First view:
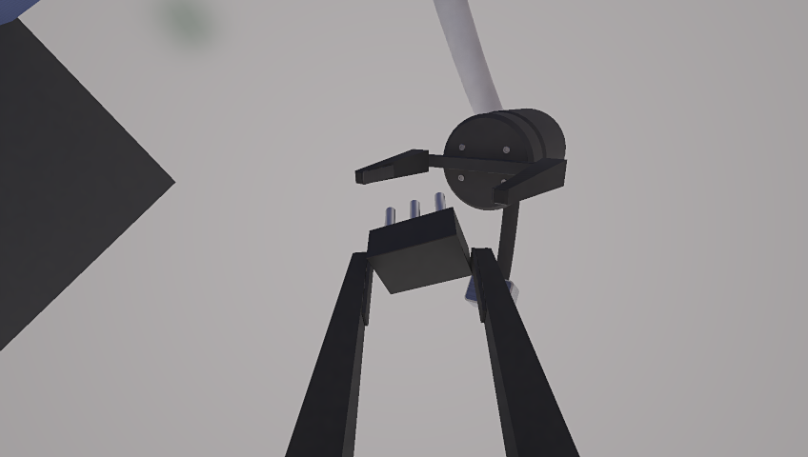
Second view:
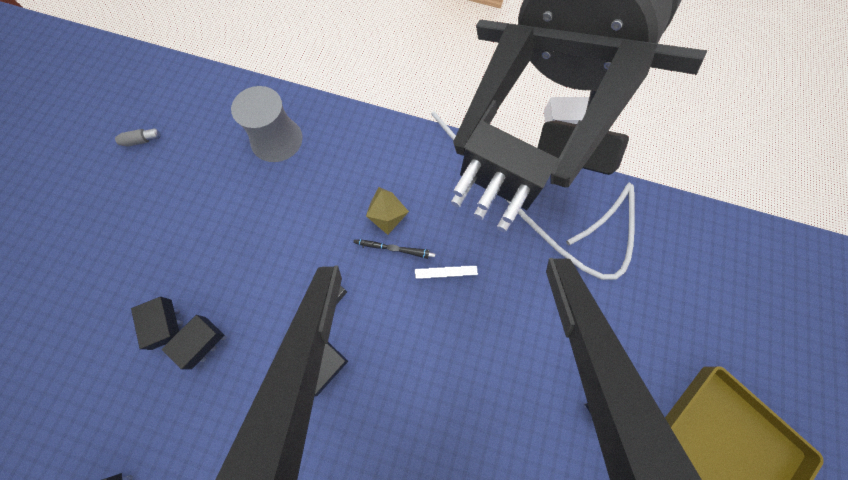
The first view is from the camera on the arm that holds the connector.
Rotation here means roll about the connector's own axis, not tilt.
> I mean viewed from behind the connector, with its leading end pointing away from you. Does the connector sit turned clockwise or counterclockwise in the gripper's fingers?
counterclockwise

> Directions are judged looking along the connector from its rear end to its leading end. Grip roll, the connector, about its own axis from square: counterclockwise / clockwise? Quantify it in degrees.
18° counterclockwise

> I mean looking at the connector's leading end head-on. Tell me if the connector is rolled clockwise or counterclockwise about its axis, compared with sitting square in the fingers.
clockwise

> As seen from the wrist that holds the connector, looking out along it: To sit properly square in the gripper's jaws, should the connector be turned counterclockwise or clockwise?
clockwise
